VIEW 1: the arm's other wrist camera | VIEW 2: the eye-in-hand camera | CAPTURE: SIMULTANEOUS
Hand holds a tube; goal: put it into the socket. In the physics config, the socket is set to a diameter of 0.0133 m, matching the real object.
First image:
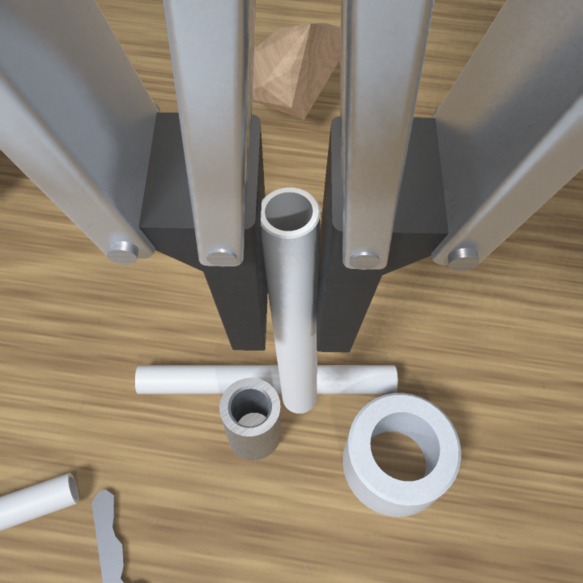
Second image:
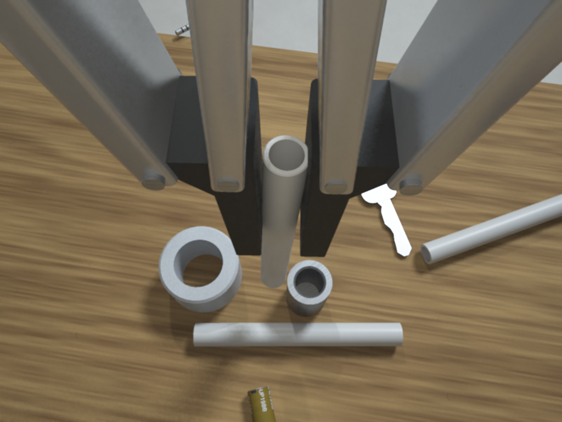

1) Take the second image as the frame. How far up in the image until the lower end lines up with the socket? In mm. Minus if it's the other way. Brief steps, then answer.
Lower end at (273, 275), socket at (309, 281)
Gap along the axis ≈ 10.1 mm
Pushed straight in, it lands at (273, 281)
Its miss has a component of 0.4 px up in the image
Scale that way ≈ 2.14 px/mm
Offset = 0.4 / 2.14 = 0.2 mm
So: -0.2

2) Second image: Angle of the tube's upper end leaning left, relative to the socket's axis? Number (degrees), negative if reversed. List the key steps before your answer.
Lower end at (273, 275)
50 mm back along its center line: (277, 234)
If it were straight, that would be at (272, 236)
The difference has a component of 5.7 px right
At about 2.97 px/mm, that's 5.7 / 2.97 = 1.9 mm
Its upper end leans asin(1.9 / 50) = 2° that way, so its lower end points left
So: -2

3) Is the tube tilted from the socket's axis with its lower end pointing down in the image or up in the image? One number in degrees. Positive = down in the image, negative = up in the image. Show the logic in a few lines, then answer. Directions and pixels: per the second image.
Lower end at (273, 275)
50 mm back along its center line: (277, 234)
If it were straight, that would be at (272, 236)
The difference has a component of 2.4 px up in the image
At about 2.8 px/mm, that's 2.4 / 2.8 = 0.9 mm
Its upper end leans asin(0.9 / 50) = 1° that way, so its lower end points down in the image
So: 1

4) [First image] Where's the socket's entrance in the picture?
(249, 406)

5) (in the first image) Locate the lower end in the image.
(299, 396)

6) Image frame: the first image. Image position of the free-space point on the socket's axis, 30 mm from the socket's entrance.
(244, 373)

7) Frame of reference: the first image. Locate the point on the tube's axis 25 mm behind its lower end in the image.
(297, 368)

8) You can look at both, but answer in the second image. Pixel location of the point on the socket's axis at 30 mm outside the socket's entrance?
(314, 263)

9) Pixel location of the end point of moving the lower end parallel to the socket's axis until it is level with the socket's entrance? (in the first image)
(299, 406)

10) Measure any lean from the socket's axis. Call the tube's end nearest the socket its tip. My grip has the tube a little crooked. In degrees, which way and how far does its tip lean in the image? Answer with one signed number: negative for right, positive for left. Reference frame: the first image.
-2°

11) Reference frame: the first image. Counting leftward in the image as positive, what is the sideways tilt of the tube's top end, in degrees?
2°
